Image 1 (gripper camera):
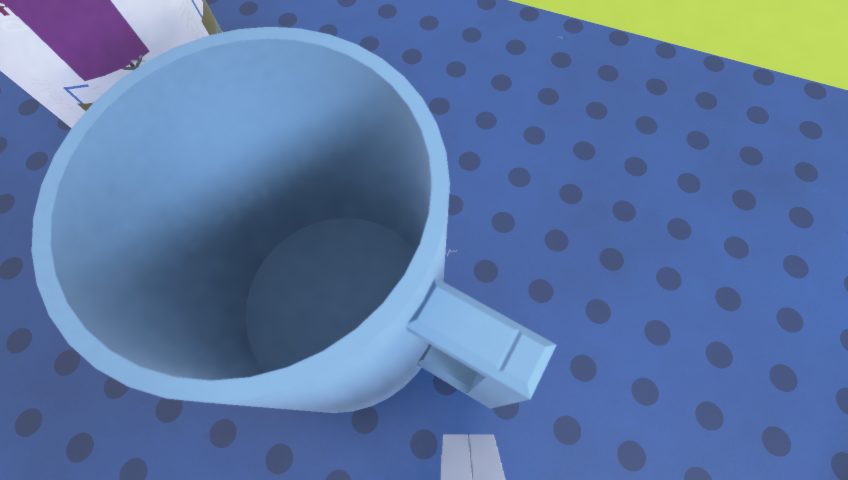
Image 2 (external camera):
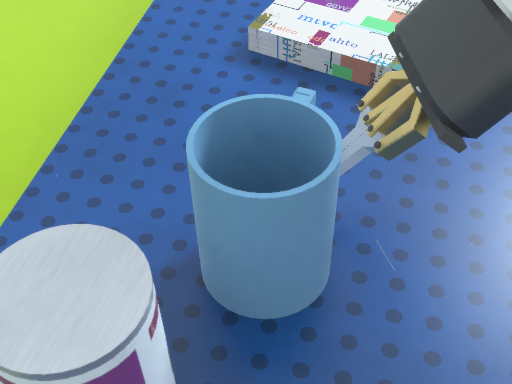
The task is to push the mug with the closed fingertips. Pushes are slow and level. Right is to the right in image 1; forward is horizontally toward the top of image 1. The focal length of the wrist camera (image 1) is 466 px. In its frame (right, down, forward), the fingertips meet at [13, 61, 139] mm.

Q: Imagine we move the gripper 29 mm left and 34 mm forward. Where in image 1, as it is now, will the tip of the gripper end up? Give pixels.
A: [374, 333]

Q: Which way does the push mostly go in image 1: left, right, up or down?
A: up

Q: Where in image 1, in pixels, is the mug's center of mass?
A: [330, 282]

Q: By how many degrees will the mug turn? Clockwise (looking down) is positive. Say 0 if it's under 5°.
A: 0

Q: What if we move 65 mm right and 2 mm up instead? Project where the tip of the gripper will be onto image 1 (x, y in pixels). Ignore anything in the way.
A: [691, 446]

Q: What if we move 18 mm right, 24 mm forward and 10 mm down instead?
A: [516, 365]

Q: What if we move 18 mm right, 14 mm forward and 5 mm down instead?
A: [522, 396]
